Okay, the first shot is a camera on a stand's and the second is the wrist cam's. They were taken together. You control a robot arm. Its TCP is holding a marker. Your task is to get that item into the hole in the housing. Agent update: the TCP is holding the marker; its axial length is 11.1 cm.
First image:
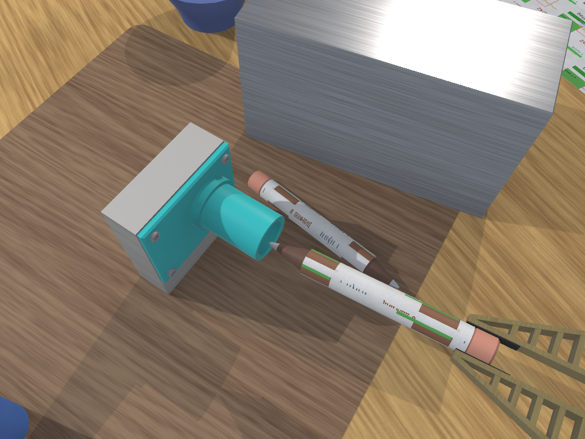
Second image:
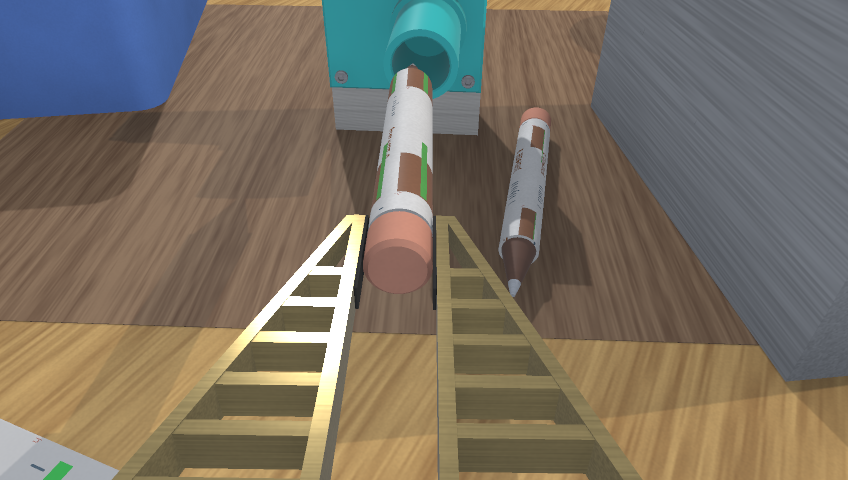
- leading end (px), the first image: (269, 242)
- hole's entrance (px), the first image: (270, 238)
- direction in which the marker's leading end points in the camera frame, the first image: [-0.87, -0.40, 0.29]
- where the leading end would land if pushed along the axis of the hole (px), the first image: (267, 241)
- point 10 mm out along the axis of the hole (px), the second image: (418, 78)
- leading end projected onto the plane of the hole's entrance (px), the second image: (413, 64)
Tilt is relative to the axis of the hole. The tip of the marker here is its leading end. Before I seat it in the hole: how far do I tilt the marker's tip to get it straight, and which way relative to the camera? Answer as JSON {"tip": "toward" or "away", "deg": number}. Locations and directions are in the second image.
{"tip": "toward", "deg": 5}
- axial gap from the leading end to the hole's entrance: 1.2 mm
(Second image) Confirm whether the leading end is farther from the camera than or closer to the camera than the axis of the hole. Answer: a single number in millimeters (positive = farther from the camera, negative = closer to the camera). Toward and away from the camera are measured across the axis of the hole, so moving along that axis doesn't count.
-0.2
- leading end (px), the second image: (412, 65)
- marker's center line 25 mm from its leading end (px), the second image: (410, 93)
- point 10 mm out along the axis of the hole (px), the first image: (287, 248)
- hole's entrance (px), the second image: (420, 66)
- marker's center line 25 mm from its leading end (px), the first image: (314, 265)
